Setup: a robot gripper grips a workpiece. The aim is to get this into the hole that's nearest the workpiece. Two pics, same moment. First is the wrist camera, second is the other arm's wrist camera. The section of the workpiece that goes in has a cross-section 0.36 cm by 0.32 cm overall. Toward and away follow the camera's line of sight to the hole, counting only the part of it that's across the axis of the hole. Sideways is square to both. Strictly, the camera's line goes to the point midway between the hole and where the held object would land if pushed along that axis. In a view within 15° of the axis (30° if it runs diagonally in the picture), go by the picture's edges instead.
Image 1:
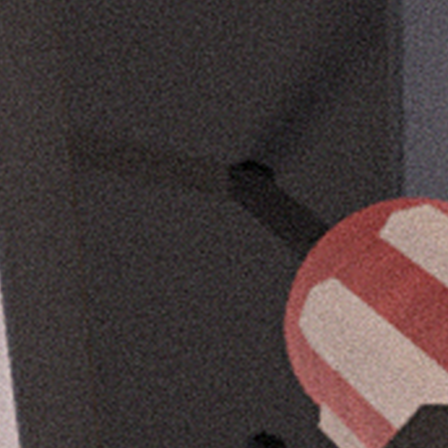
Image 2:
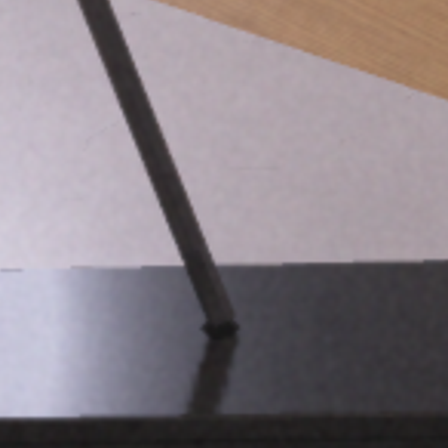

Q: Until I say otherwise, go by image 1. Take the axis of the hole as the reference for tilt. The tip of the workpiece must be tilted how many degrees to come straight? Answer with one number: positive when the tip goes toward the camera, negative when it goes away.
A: +28°
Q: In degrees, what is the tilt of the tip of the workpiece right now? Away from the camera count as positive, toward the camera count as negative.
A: +28°
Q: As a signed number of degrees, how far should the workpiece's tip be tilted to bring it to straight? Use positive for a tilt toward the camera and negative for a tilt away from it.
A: +28°
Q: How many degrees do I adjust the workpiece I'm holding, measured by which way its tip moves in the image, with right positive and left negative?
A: 16°
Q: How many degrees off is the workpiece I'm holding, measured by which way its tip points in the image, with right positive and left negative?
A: -16°
